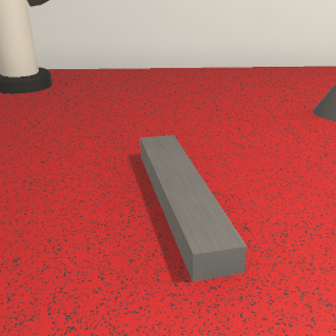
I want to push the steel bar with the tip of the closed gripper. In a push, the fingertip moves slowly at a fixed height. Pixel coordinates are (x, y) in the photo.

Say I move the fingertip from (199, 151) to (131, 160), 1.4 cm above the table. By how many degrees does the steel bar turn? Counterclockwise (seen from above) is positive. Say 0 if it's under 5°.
29
